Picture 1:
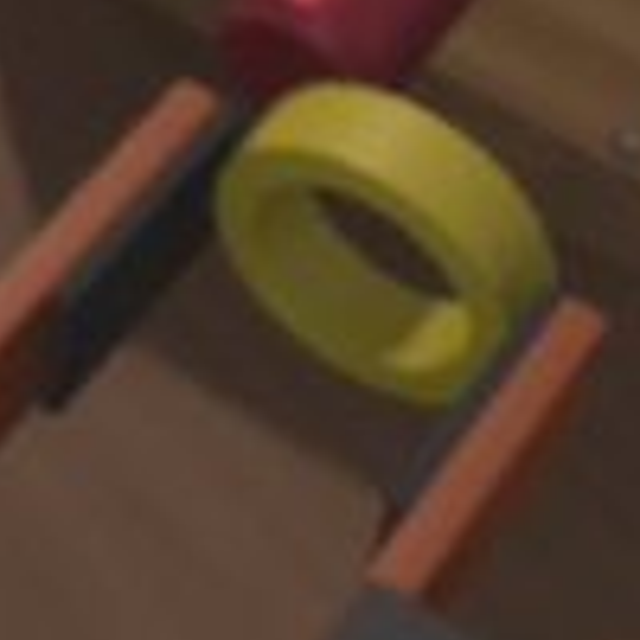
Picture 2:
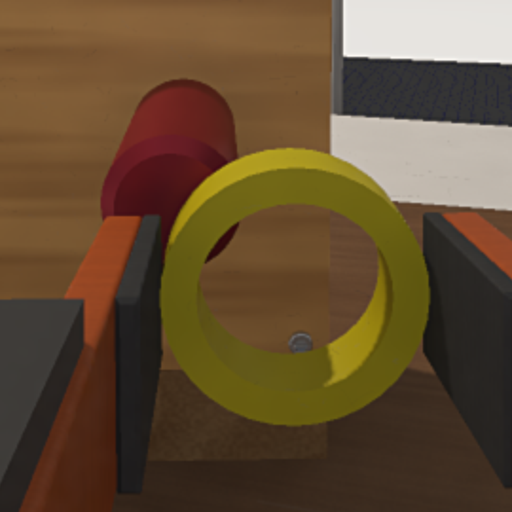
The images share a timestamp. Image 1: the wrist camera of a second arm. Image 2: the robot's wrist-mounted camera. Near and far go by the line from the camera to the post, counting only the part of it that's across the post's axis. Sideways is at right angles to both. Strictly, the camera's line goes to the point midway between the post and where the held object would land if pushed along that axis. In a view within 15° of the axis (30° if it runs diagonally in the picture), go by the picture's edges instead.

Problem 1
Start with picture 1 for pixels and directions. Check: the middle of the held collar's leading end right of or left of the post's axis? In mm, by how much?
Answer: 17.0 mm right
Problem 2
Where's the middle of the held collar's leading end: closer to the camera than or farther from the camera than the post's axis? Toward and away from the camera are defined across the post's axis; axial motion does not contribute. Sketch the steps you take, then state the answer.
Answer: Picture 1: leading end at (408, 213), post at (286, 79)
Picture 2: leading end at (288, 268), post at (170, 209)
Let g be the gap along the axis, d the offset away from picture 1's camera, and s the offset to the right in picture 1
s ≈ 17.0 mm
In picture 1 it looks 2.4 mm out along the axis: 0.84 g + 0.54 d - 0.02 s = 2.4
In picture 2 it looks 5.2 mm out along the axis: 0.34 g + 0.93 d + 0.12 s = 5.2
Solving: g = 1.4 mm, d = 2.9 mm
=> farther
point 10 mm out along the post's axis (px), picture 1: (229, 148)
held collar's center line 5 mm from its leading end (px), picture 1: (381, 248)
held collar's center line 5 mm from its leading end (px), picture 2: (291, 284)
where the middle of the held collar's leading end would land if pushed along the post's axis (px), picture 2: (287, 263)
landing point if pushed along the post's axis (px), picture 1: (416, 203)
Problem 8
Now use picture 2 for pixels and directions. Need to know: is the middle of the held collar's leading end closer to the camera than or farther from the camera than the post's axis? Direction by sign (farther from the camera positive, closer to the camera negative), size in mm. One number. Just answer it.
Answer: 8.3
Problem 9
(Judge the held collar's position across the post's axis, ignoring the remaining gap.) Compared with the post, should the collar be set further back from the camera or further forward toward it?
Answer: Further forward
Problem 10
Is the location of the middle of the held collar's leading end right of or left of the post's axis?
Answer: right
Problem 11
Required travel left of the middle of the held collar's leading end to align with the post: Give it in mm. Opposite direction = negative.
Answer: 15.1
